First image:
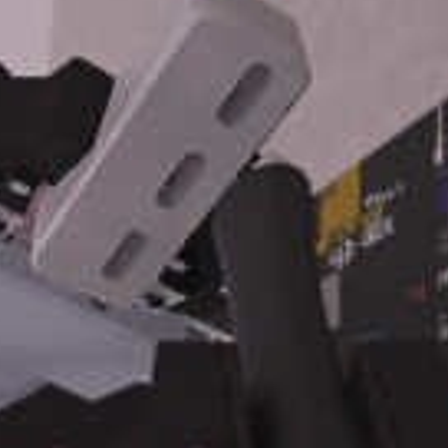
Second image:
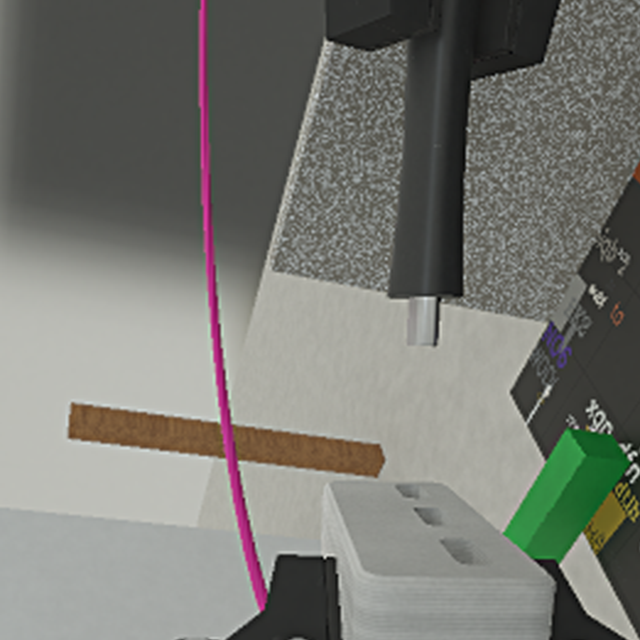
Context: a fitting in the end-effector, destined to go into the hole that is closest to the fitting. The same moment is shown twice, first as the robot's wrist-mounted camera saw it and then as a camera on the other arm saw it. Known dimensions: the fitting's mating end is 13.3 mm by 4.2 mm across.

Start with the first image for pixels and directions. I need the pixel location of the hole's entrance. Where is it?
(244, 96)
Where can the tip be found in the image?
(256, 180)
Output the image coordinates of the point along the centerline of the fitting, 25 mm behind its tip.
(270, 270)
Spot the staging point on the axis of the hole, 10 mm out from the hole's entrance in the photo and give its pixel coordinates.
(248, 122)
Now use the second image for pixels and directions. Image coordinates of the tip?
(421, 345)
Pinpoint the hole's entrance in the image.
(411, 491)
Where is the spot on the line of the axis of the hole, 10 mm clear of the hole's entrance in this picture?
(414, 442)
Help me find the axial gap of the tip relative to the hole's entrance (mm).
29
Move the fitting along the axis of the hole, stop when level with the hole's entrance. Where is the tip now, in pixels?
(412, 491)
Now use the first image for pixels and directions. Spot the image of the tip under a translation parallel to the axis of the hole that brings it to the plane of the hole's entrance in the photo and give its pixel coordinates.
(243, 97)
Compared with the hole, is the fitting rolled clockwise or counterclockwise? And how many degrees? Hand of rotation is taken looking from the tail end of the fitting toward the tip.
0°
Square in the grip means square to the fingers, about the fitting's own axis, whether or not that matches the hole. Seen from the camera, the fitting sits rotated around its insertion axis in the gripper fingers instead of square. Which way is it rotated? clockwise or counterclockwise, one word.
clockwise
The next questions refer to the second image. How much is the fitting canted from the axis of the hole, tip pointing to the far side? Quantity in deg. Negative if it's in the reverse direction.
0
